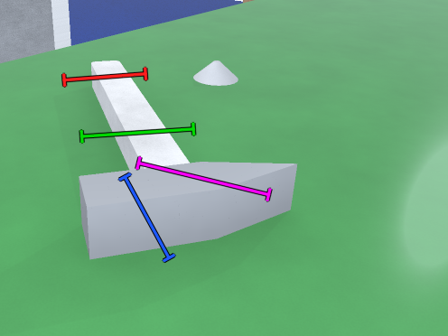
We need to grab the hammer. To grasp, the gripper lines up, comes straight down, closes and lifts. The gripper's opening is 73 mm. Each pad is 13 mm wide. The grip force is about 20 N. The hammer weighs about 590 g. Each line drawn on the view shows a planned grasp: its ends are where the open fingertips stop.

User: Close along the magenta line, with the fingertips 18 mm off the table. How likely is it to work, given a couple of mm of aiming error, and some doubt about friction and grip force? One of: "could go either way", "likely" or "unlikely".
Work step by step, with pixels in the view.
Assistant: Open fingertips: (138, 163) and (268, 194)
Way in: a finger hits the hammer at (274, 170).
Answer: unlikely
